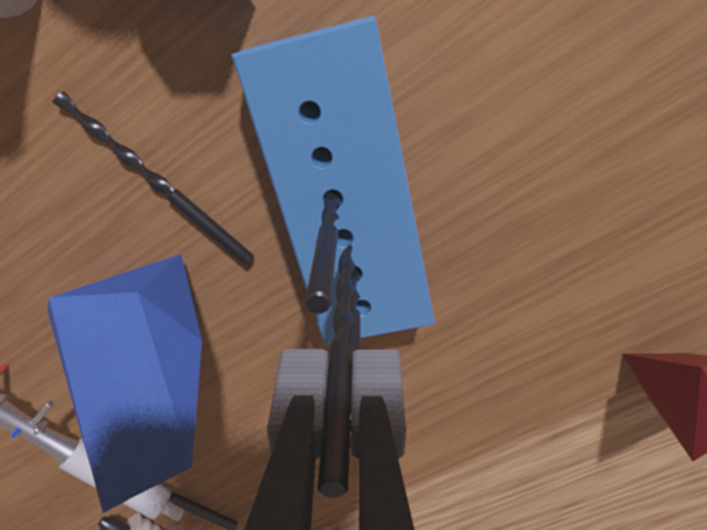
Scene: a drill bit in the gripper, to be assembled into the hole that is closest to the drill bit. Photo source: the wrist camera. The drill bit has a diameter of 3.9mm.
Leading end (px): (347, 251)
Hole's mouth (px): (343, 238)
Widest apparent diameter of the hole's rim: 20 px
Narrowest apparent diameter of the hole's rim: 18 px
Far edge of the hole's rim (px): (342, 247)
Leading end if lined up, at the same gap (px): (342, 249)
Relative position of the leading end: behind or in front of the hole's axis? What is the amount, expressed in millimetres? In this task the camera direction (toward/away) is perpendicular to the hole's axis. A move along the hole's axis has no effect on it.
Behind, 0.4 mm
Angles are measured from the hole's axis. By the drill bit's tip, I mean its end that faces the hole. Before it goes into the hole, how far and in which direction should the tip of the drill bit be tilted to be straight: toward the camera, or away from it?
3° away from the camera
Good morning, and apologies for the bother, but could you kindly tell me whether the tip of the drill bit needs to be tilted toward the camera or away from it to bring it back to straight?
Away
